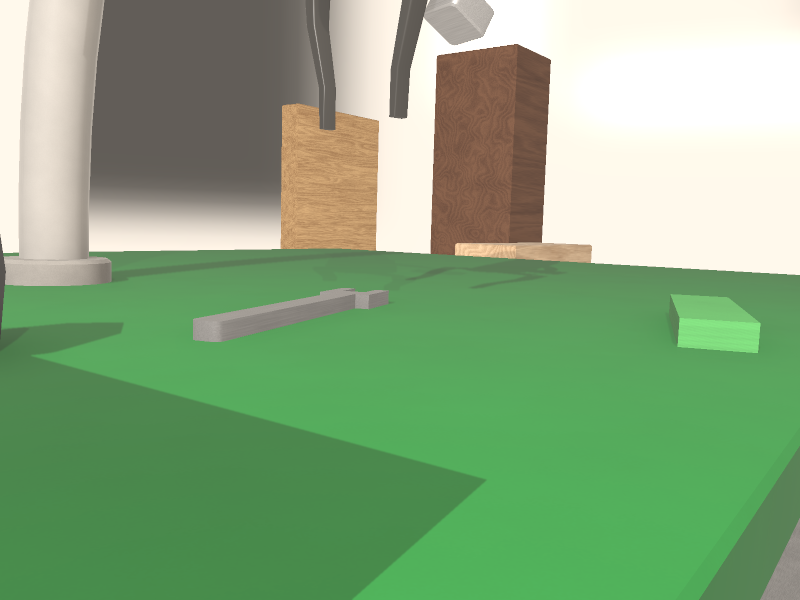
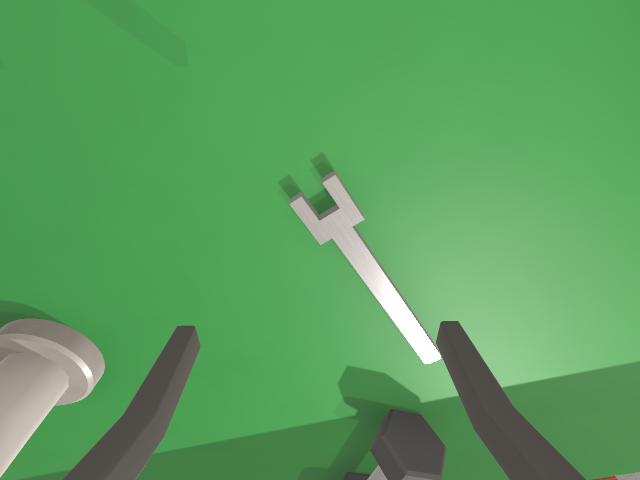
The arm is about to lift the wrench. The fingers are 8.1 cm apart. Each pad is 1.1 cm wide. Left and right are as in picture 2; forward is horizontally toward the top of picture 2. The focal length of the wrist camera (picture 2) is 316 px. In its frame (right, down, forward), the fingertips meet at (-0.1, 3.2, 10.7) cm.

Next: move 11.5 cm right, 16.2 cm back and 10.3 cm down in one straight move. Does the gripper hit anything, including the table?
No.

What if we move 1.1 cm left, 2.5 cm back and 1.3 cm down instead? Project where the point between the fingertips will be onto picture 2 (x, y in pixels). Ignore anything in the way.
(292, 357)

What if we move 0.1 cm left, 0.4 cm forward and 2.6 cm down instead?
(314, 280)

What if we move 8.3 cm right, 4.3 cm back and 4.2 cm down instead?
(476, 333)

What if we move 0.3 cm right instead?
(328, 335)

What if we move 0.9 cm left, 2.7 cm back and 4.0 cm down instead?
(300, 313)

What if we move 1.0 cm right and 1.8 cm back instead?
(347, 371)

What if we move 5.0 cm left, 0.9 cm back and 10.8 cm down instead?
(239, 221)
